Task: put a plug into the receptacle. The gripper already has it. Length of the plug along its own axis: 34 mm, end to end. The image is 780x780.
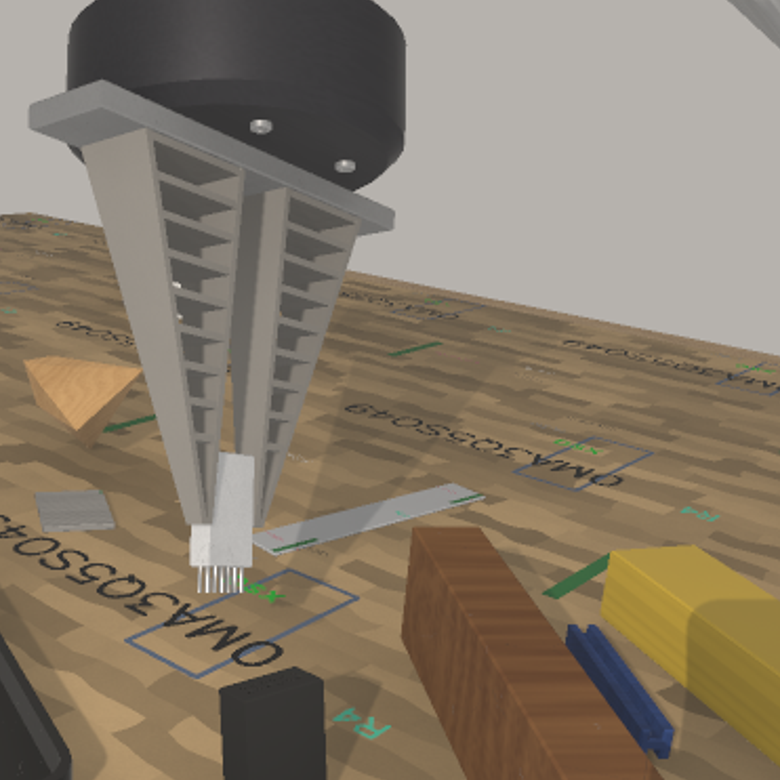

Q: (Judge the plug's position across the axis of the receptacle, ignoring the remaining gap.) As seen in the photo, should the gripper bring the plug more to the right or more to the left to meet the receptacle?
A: It should bring it more to the right.
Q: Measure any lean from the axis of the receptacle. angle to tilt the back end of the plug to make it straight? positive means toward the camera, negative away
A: +16°
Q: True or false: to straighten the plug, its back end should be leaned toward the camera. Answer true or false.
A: true
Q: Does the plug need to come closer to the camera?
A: Yes.
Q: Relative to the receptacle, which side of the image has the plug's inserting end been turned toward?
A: Left
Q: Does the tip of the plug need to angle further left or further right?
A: Further right
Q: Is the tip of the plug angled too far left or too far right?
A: Too far left
